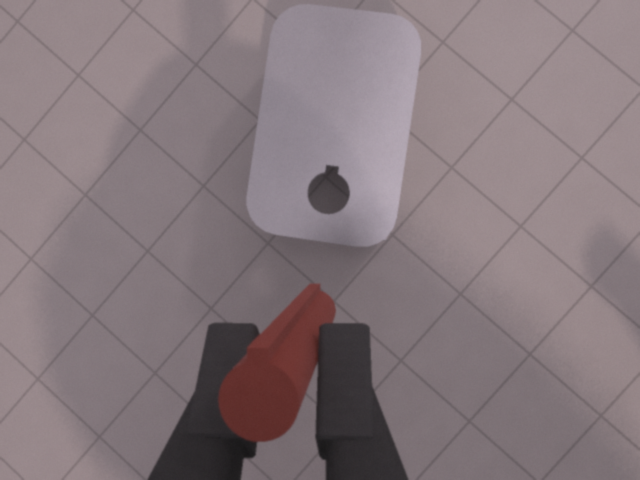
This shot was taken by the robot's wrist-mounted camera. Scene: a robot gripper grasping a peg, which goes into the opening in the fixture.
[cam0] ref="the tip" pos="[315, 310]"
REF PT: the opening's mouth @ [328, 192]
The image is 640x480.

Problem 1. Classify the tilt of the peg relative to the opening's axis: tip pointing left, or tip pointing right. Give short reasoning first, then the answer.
Tip at [315, 310]
50 mm back along its center line: [284, 360]
If it were straight, that would be at [298, 346]
The difference has a component of 14.1 px left
At about 4.92 px/mm, that's 14.1 / 4.92 = 2.9 mm
Its rear end leans asin(2.9 / 50) = 3° that way, so its tip points right
=> Right
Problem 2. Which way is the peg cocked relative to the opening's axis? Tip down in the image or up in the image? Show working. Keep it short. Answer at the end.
Tip at [315, 310]
50 mm back along its center line: [284, 360]
If it were straight, that would be at [298, 346]
The difference has a component of 13.9 px down in the image
At about 4.96 px/mm, that's 13.9 / 4.96 = 2.8 mm
Its rear end leans asin(2.8 / 50) = 3° that way, so its tip points up in the image
=> Up
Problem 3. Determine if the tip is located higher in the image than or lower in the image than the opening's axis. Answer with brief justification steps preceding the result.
Tip at [315, 310], opening at [328, 192]
Gap along the axis ≈ 4.6 mm
Pushed straight in, it lands at [316, 308]
Its miss has a component of 115.2 px down in the image
Scale that way ≈ 3.09 px/mm
Offset = 115.2 / 3.09 = 37.3 mm
=> Lower
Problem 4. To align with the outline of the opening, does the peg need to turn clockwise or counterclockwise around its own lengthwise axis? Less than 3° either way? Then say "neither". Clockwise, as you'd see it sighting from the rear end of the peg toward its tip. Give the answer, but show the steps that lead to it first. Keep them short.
Across its tip, its midline runs from [295, 310] to [335, 310]
Matched to the opening, that would run from [295, 306] to [335, 313]
So it's rolled about 9° counterclockwise
=> Clockwise
